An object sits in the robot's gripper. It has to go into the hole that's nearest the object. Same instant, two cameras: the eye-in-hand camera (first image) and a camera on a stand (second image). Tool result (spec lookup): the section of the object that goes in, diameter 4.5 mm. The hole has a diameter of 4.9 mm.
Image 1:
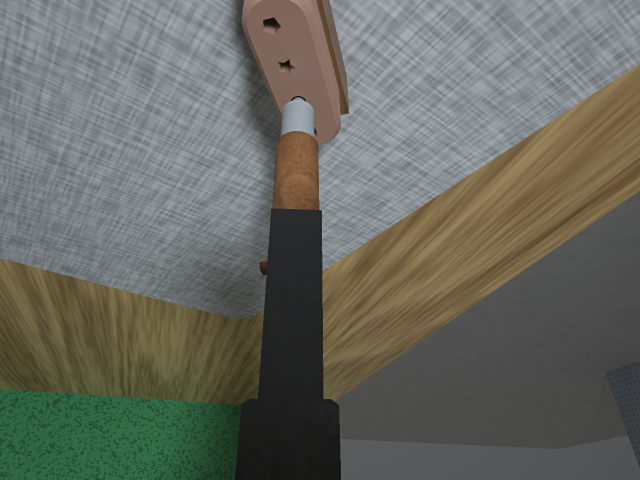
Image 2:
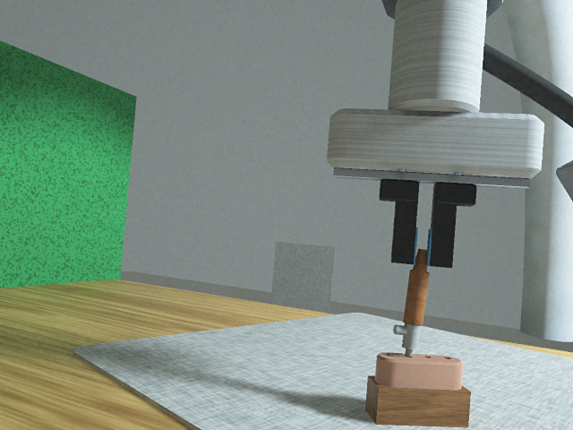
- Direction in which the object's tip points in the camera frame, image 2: [-0.14, 0.99, -0.01]
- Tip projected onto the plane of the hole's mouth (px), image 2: [408, 356]
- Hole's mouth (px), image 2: [408, 356]
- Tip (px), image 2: [408, 355]
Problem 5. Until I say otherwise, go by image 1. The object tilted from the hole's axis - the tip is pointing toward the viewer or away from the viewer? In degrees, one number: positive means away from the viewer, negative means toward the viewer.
3
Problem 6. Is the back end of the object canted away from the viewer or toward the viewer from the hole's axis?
Toward
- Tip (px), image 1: [298, 103]
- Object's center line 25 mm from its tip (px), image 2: [413, 317]
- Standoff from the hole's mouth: 0 mm
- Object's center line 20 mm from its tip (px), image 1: [297, 144]
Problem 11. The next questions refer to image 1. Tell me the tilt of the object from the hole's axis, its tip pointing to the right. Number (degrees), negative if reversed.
0
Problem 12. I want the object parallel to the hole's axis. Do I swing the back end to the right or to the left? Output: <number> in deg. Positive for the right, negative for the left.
0
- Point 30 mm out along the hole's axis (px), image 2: [411, 310]
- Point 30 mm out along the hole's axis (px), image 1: [296, 171]
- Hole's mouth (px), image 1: [298, 102]
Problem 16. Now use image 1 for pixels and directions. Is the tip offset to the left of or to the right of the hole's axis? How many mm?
0 mm
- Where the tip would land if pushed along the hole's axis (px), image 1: [298, 102]
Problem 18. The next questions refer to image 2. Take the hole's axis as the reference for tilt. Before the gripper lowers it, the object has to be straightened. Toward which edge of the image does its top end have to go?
Left
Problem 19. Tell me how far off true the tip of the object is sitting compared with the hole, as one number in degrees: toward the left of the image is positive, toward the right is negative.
3°
